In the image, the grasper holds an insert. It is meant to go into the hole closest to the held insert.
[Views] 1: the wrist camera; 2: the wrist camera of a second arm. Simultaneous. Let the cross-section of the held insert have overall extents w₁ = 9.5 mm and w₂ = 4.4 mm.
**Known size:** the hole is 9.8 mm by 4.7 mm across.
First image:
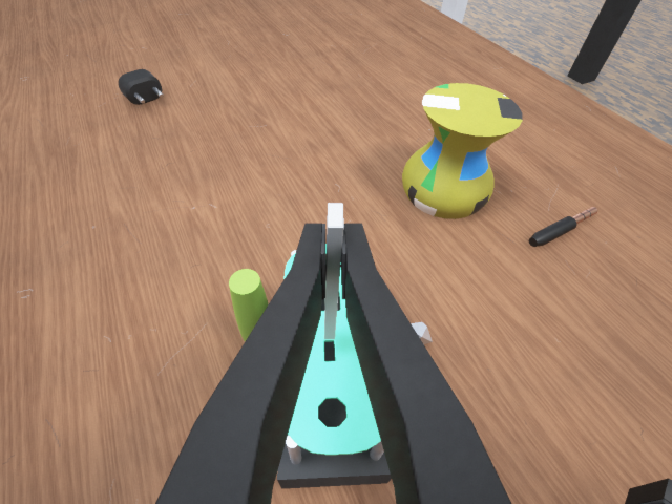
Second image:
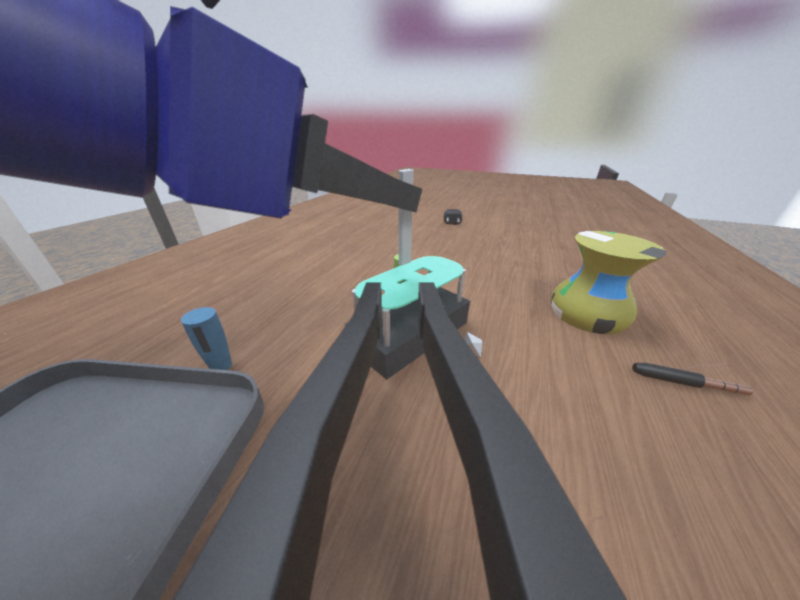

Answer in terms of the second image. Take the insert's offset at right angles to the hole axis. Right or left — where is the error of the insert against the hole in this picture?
Right
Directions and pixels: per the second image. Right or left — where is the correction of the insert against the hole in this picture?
Left
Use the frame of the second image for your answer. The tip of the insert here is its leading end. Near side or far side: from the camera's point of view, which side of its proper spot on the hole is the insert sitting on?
Far side
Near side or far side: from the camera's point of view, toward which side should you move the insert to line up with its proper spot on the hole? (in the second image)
Near side
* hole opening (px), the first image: (329, 350)
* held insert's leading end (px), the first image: (329, 329)
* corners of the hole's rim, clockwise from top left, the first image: (323, 340), (334, 339), (335, 361), (324, 361)
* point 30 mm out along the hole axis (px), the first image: (331, 316)
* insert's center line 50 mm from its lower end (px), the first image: (333, 253)
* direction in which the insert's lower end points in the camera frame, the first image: [-0.03, 0.64, 0.77]
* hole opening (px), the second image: (402, 280)
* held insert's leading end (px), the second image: (404, 263)
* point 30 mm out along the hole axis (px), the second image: (402, 245)
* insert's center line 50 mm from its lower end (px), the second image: (405, 197)
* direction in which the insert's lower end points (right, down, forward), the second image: [-0.01, 0.85, 0.53]
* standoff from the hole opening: 14.3 mm
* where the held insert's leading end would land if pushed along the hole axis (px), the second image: (404, 279)
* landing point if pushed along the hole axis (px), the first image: (328, 344)
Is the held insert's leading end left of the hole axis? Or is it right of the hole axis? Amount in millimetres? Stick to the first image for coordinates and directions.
left, 0.5 mm
